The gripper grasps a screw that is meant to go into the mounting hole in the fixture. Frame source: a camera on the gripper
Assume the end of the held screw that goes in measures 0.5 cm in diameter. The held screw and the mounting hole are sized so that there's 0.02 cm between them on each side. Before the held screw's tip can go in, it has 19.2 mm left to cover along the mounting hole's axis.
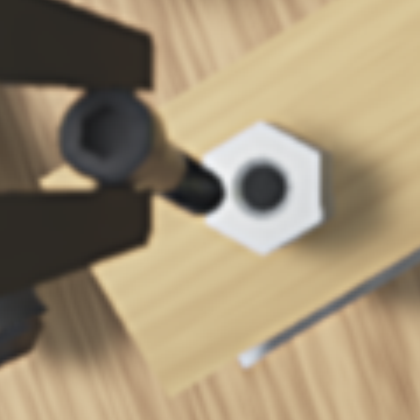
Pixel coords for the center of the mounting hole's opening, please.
[262, 188]
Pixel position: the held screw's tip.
[203, 193]
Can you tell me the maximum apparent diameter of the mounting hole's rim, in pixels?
50 px
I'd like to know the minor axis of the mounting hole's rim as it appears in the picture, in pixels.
49 px
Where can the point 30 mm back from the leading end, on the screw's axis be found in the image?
[111, 136]
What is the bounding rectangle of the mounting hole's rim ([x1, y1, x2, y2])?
[237, 163, 286, 212]
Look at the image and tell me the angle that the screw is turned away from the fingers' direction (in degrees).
26°
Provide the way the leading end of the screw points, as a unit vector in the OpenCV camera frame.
[0.05, 0.19, 0.98]
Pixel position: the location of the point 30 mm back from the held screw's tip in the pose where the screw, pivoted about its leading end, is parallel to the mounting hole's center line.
[106, 205]
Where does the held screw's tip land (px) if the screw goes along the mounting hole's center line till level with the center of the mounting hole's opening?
[246, 188]
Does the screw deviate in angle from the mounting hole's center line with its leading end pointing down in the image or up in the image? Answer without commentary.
down
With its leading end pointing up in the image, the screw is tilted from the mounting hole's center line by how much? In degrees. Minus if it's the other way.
-10
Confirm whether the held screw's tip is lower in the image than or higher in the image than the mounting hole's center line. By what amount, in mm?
0.0 mm
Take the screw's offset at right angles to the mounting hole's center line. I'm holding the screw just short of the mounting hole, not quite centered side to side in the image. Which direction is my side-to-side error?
Leftward.
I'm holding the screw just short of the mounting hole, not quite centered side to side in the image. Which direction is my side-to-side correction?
Rightward.
